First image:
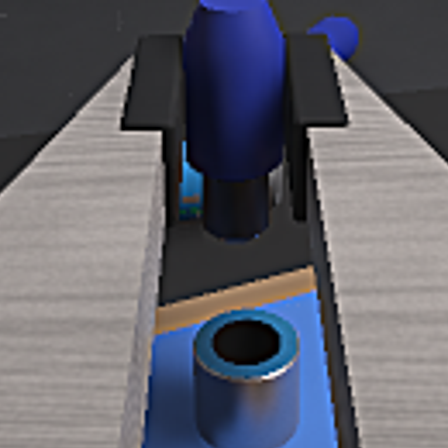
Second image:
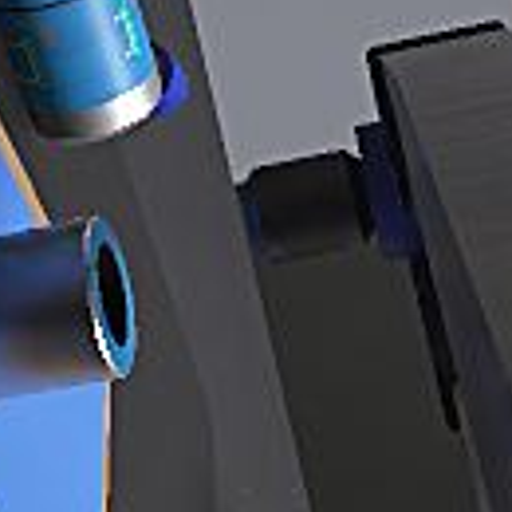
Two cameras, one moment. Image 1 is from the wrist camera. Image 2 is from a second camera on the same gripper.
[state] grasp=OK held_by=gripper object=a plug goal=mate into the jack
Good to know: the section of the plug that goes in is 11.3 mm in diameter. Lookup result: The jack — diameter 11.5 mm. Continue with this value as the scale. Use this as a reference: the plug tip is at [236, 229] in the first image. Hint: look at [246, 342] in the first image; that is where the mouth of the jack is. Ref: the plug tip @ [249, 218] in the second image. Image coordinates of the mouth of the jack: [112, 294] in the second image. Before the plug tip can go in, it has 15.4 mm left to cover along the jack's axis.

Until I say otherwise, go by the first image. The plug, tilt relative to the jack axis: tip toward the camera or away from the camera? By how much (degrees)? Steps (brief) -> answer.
If it were straight, the plug would be seen about 57° from end-on
It's seen about 57° from end-on
Its back end leans 57 - 57 = 0°
Answer: 0°
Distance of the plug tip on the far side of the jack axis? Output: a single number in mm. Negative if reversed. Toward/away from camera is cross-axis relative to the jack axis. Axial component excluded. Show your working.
The first image: tip at [236, 229], jack at [246, 342]
The second image: tip at [249, 218], jack at [112, 294]
Let g be the gap along the axis, d the offset away from the first image's camera, and s the offset to the right in the first image
s ≈ -1.5 mm
In the first image it looks 17.7 mm out along the axis: 0.78 g + 0.62 d = 17.7
In the second image it looks 16.7 mm out along the axis: 0.97 g + 0.21 d + 0.11 s = 16.7
Solving: g = 15.4 mm, d = 9.2 mm
Answer: 9.2
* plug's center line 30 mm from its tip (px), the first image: [233, 65]
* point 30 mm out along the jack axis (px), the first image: [244, 180]
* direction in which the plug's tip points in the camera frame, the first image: [0.01, 0.95, 0.31]
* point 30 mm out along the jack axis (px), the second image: [383, 239]
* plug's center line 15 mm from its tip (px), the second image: [377, 192]
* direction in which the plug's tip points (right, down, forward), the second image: [-0.98, 0.21, 0.05]
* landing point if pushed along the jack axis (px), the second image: [119, 245]
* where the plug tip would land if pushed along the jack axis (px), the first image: [237, 307]
